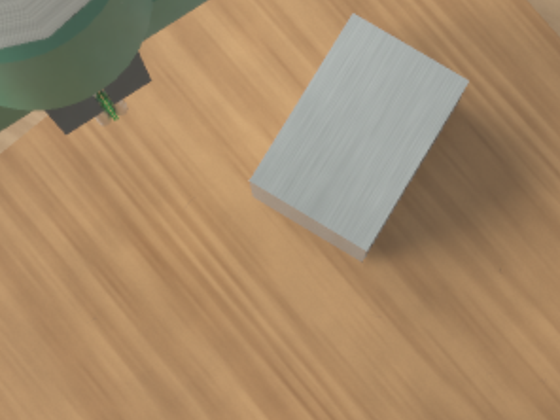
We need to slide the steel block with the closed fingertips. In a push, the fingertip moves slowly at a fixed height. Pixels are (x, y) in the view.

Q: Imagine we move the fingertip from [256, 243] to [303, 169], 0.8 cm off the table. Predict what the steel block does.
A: It slides, and turns clockwise by about 15° (seen from above).
